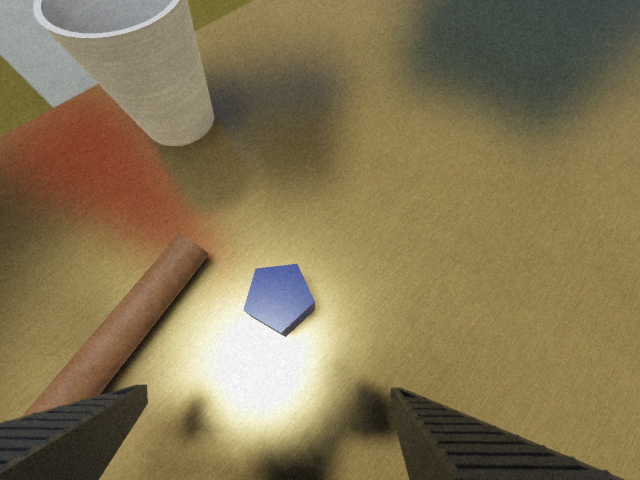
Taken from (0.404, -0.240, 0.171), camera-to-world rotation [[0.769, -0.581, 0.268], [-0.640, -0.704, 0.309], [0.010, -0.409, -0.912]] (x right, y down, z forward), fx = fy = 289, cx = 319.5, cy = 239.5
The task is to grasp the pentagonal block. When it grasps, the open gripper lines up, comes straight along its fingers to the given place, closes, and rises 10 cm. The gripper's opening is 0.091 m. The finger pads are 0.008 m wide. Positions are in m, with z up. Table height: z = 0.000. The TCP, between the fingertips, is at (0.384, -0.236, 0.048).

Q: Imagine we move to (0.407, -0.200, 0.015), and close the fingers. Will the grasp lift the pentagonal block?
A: Yes.
